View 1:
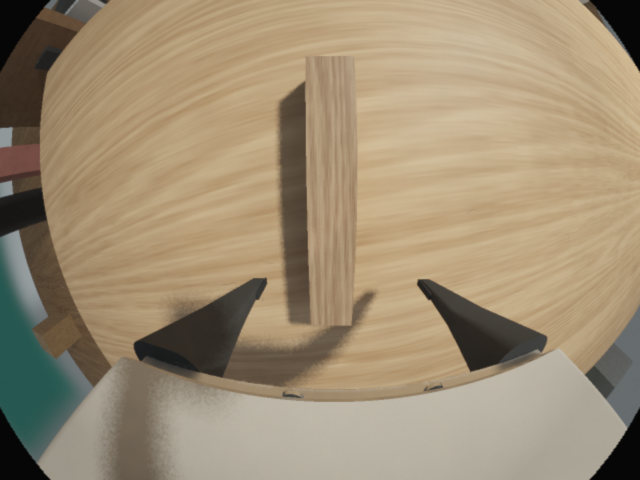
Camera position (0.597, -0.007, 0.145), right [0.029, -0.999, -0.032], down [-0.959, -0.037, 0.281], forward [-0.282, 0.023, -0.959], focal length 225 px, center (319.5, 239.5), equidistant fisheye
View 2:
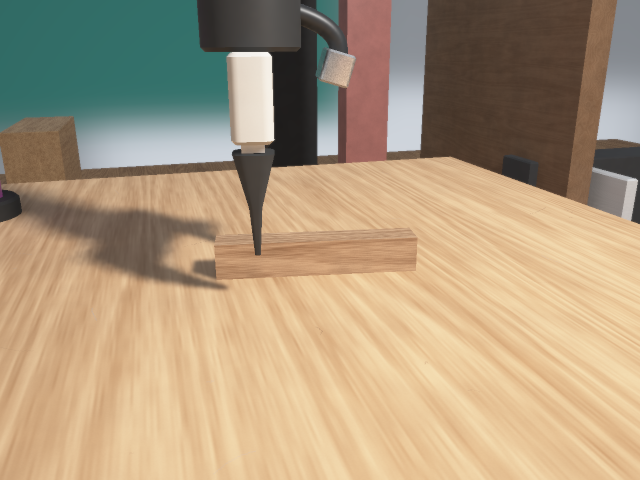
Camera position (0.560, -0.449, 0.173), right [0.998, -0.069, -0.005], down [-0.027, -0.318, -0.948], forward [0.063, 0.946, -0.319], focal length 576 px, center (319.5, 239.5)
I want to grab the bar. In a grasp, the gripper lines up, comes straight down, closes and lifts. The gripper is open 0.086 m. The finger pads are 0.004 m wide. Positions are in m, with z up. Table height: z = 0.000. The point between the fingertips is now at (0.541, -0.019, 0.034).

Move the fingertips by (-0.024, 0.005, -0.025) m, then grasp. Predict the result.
It's held firmly, and lifts cleanly.

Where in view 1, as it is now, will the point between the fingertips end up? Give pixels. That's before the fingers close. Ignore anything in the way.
(331, 297)
